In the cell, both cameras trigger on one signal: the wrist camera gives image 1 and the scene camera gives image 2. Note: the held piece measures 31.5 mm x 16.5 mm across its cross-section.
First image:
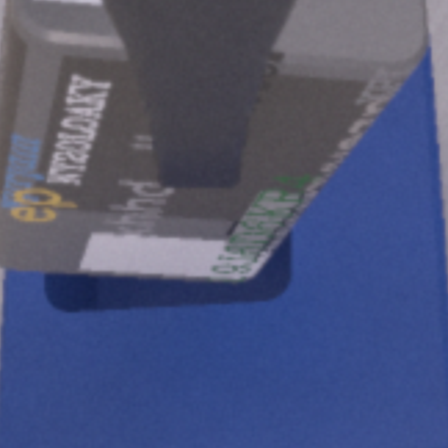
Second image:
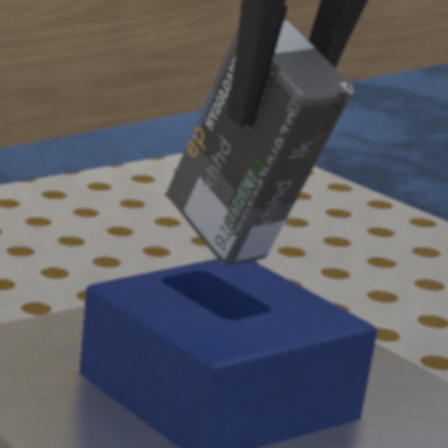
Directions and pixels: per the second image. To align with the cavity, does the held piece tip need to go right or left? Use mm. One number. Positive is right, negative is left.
+2.3
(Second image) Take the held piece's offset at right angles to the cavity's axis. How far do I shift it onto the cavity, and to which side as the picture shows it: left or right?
2.3 mm to the right
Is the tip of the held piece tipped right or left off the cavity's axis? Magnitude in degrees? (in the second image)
15° left
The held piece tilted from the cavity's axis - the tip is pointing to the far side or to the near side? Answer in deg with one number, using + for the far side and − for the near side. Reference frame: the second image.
+17
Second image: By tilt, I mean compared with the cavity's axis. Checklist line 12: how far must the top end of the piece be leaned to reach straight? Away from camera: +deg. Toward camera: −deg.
17°
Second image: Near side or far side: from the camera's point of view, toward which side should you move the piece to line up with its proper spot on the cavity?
Far side
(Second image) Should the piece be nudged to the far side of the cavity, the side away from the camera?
Yes
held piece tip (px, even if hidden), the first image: (124, 208)
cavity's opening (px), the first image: (166, 242)
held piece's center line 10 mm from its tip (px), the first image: (137, 175)
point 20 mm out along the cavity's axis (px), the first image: (128, 187)
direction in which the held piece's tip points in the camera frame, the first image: [-0.19, 0.38, 0.90]
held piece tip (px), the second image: (215, 224)
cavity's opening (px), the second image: (215, 294)
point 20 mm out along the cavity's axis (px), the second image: (223, 227)
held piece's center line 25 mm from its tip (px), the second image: (249, 153)
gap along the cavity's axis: 21.5 mm
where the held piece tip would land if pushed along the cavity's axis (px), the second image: (206, 296)
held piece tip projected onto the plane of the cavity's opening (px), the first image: (166, 265)
